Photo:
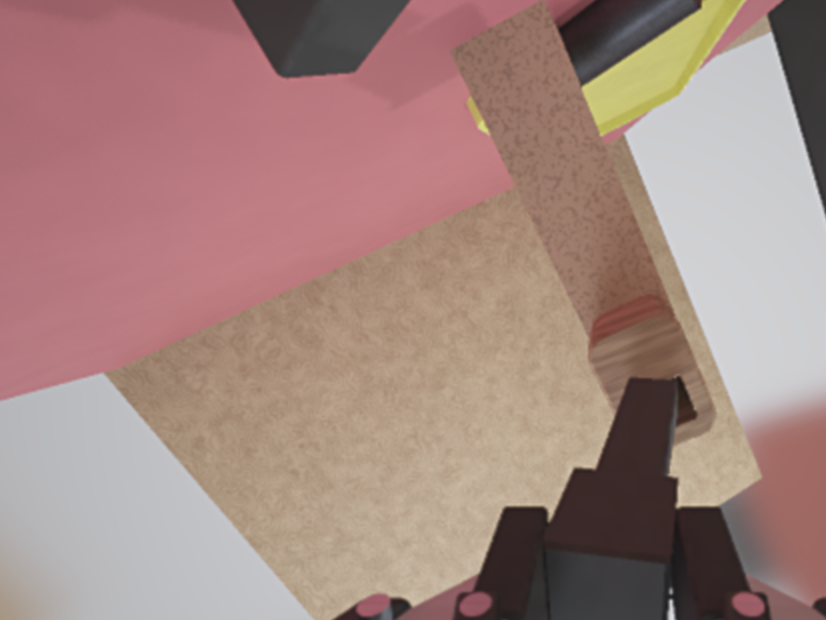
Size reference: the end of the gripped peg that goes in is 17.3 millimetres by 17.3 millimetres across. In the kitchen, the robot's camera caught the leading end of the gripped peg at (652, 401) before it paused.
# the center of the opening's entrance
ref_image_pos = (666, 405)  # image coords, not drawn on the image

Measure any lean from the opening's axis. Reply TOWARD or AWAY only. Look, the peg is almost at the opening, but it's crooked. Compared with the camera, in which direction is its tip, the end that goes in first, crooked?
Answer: TOWARD
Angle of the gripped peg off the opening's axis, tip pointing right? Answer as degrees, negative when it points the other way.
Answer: +12
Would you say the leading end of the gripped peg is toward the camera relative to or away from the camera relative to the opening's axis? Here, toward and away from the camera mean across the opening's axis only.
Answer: Toward
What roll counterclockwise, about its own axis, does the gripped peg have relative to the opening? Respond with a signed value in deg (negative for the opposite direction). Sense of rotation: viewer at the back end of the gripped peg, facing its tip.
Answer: -24
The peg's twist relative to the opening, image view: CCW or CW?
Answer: CW
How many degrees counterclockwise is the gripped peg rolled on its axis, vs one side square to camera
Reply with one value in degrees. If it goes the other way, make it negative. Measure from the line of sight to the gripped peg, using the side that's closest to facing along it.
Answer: +10
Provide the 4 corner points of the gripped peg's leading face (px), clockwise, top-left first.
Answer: (627, 376), (678, 380), (676, 425), (627, 421)
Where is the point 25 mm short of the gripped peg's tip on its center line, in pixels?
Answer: (643, 438)
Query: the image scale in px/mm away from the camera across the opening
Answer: 2.6
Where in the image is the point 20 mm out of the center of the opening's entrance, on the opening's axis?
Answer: (673, 430)
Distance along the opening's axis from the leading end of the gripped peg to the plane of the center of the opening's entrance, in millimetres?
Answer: 2 mm
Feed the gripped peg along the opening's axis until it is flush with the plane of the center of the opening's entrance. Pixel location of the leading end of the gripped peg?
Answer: (651, 398)
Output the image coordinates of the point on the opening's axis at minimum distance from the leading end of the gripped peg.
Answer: (667, 408)
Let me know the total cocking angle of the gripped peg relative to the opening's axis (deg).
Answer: 12 degrees
